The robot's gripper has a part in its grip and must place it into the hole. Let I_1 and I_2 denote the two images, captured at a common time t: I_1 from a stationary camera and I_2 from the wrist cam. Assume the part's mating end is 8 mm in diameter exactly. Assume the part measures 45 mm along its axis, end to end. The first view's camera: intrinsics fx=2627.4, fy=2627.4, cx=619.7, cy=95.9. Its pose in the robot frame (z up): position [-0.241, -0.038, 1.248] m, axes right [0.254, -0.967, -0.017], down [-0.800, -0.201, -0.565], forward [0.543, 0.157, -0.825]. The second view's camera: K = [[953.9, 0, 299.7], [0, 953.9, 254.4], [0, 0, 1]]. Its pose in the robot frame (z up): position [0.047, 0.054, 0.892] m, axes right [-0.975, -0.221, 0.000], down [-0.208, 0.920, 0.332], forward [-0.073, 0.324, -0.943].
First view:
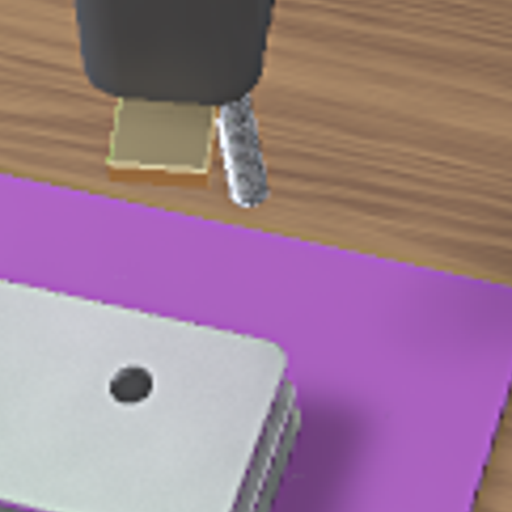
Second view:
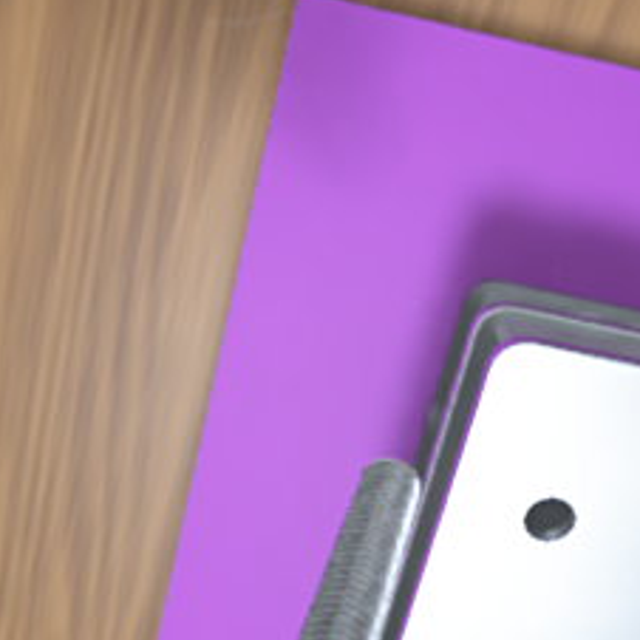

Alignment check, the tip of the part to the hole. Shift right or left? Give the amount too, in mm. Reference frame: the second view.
20 mm right
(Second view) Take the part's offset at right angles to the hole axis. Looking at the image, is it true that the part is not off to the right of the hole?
Yes
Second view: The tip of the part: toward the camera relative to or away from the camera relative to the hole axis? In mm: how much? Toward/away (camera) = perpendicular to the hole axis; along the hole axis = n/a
34 mm toward
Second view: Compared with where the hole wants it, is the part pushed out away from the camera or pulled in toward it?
Pulled in
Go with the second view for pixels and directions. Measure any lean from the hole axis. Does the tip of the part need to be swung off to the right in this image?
No.
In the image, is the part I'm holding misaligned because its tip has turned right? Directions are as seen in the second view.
Yes
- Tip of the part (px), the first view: (250, 195)
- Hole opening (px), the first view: (131, 385)
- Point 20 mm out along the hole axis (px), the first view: (114, 338)
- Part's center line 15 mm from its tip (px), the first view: (239, 140)
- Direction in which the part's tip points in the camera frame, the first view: [0.06, 0.77, 0.63]
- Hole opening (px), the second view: (549, 519)
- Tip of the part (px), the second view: (390, 482)
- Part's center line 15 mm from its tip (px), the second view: (365, 558)
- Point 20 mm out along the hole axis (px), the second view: (583, 600)
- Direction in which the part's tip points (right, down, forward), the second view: [0.28, -0.37, 0.89]
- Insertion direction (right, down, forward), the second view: [0.00, -0.33, 0.94]
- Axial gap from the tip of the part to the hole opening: 29 mm
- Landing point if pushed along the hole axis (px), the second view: (374, 380)
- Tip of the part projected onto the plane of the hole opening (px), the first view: (268, 266)
